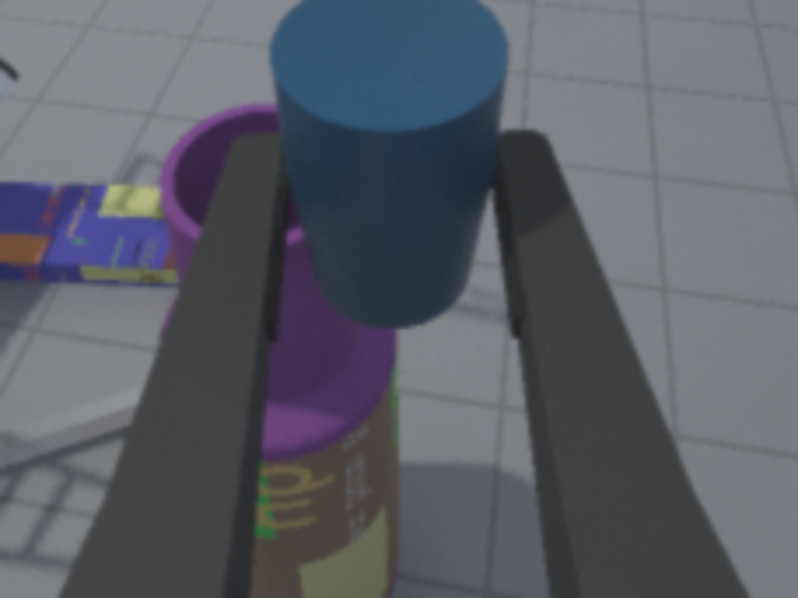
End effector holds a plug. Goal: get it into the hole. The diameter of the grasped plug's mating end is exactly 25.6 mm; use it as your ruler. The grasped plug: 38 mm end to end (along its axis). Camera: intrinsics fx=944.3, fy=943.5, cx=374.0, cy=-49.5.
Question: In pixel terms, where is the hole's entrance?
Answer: (258, 170)
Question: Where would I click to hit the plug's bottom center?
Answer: (391, 258)
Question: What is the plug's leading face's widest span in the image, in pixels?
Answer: 160 px
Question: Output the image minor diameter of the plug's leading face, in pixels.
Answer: 132 px
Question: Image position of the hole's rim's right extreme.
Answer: (342, 162)
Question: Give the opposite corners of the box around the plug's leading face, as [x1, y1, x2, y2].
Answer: [311, 196, 471, 329]
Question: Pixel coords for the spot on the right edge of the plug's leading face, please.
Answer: (470, 250)
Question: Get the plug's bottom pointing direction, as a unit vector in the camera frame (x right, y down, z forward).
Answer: [0.02, 0.83, 0.56]
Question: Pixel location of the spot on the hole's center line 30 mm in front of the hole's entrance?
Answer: (239, 19)
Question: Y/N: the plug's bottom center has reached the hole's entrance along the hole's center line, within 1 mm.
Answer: No
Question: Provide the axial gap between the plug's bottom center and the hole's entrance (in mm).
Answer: 4.1 mm
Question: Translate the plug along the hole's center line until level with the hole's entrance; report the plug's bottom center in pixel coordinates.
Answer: (391, 277)
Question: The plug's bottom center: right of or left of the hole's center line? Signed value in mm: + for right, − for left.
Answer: 18.3
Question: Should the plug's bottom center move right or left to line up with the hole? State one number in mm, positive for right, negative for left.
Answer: -18.3
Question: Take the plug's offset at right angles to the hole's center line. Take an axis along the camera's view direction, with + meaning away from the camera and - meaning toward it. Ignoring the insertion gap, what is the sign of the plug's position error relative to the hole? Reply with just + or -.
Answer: -
